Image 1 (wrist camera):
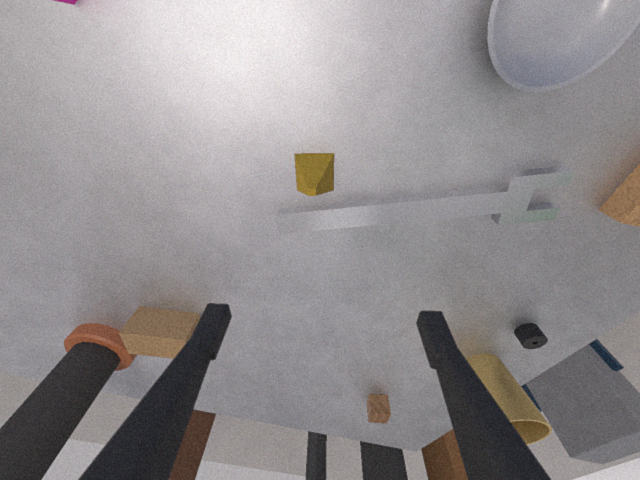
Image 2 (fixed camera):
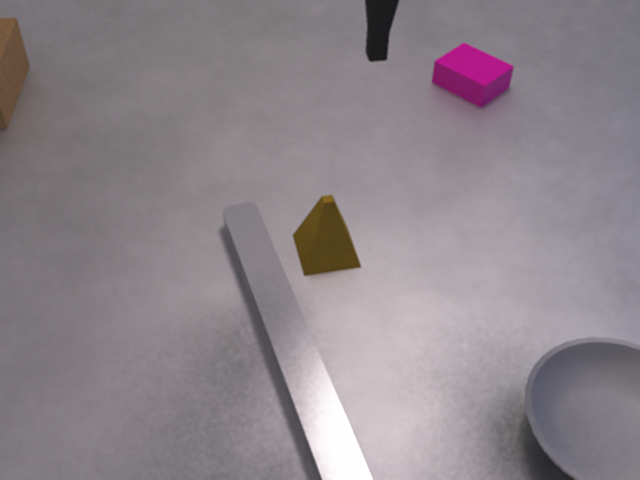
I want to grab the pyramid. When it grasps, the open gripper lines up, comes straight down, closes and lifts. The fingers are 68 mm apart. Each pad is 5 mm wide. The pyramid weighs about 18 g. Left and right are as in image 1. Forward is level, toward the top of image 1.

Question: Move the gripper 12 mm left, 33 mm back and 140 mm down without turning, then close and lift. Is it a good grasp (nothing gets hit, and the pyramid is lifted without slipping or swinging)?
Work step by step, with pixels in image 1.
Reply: Open fingertips: (274, 209) and (352, 211)
Their height above the table: 24 mm
Way in: clear.
Between the pads: nothing. They close 14 mm to the side of it.
Answer: No
